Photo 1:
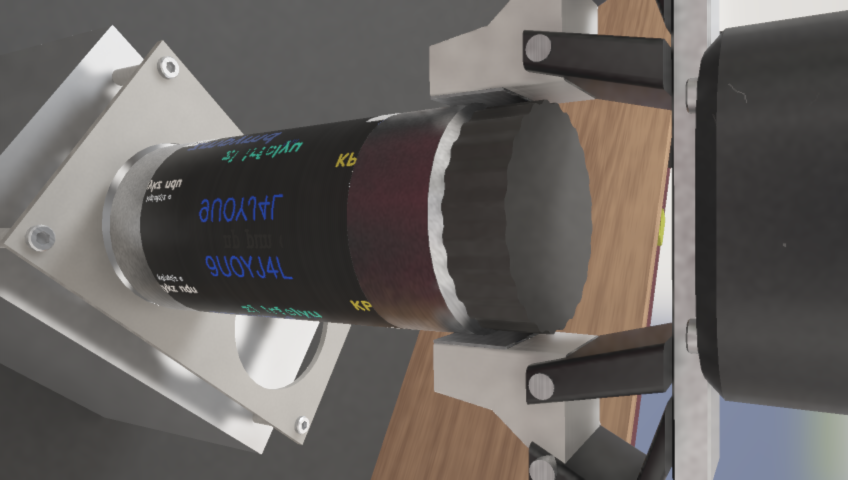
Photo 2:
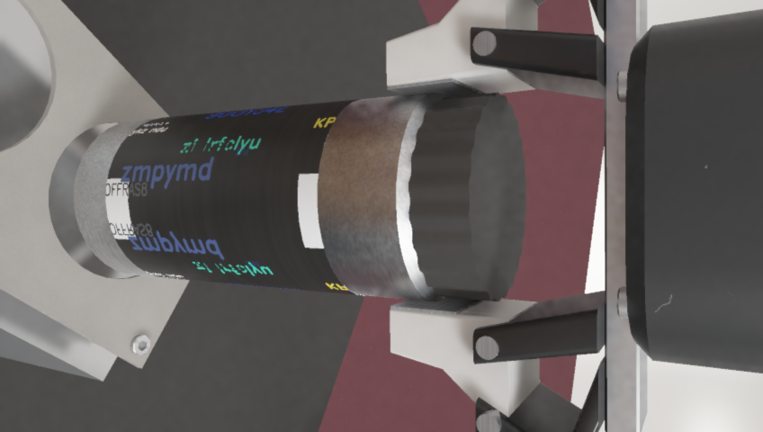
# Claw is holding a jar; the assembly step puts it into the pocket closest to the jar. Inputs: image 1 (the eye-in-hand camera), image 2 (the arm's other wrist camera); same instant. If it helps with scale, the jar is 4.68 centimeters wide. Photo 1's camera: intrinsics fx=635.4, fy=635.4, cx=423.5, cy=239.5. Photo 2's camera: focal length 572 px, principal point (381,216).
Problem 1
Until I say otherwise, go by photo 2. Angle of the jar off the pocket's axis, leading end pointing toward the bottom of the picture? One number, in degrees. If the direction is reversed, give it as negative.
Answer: -1

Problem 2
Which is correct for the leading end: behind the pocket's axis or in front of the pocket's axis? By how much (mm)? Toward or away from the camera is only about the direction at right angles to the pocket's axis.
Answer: 1.8 mm behind

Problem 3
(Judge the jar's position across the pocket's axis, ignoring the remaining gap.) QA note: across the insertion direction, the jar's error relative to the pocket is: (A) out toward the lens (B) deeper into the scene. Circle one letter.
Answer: B

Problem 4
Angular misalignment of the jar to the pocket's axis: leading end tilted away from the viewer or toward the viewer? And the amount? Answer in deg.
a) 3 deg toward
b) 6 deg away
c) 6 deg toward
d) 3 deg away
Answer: a

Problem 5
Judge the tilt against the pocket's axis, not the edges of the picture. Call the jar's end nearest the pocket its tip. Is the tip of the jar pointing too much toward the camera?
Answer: Yes
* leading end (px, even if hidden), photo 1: (183,227)
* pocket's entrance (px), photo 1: (178,225)
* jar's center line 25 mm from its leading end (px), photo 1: (243,226)
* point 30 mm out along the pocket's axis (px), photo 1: (253,224)
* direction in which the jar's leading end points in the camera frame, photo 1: [-0.84, 0.01, 0.54]
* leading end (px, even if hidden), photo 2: (141,198)
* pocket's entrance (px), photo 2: (126,200)
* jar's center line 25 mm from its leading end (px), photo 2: (201,198)
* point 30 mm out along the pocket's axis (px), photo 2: (195,199)
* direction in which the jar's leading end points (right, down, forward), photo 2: [-0.89, -0.01, 0.46]
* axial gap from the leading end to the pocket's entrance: 4.4 mm
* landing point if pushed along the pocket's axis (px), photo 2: (131,198)
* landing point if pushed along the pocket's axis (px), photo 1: (173,227)
